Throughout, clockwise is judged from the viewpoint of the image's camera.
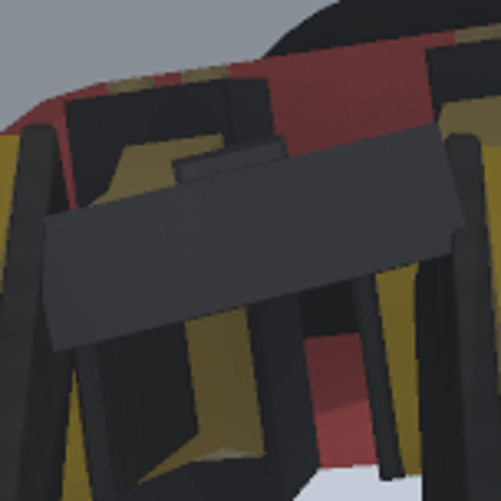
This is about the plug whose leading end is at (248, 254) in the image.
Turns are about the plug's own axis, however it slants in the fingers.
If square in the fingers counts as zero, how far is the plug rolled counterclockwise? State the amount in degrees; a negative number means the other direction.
15.1
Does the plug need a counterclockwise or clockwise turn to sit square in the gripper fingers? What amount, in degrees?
clockwise, 15.1 deg
